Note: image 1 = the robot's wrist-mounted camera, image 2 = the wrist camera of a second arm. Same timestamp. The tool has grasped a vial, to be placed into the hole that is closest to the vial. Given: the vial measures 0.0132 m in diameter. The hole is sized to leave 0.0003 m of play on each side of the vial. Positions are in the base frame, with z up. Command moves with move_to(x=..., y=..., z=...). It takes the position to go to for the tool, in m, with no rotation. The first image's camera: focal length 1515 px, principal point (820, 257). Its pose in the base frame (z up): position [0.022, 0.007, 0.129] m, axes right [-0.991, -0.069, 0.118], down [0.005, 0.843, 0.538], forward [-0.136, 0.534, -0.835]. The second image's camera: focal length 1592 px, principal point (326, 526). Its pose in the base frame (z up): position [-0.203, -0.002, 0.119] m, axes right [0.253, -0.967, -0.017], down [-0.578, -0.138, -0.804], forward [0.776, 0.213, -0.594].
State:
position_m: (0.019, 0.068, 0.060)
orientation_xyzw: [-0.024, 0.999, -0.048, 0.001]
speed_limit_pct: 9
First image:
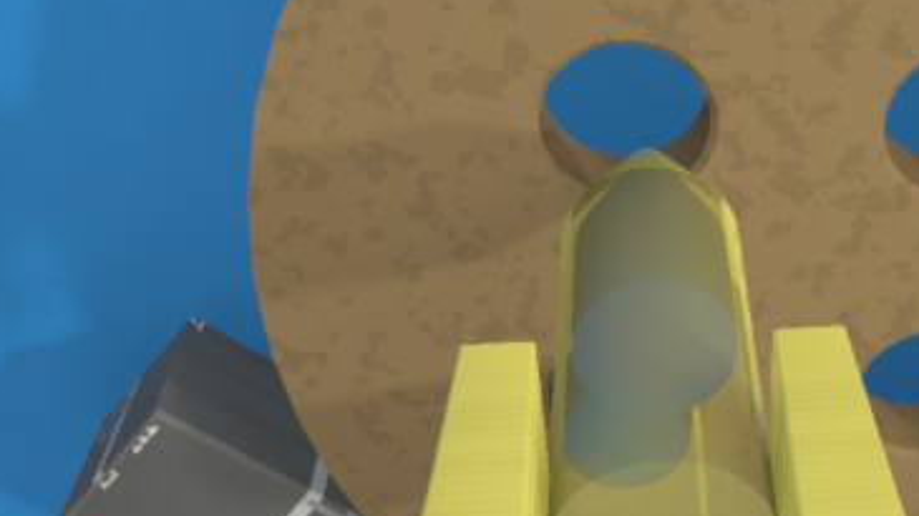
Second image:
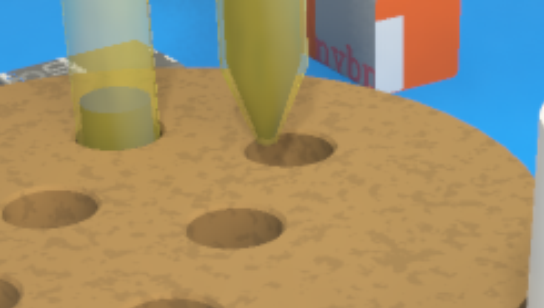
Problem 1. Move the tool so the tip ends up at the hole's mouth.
move_to(x=0.021, y=0.065, z=0.059)
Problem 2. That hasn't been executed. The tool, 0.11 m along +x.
move_to(x=0.129, y=0.068, z=0.060)
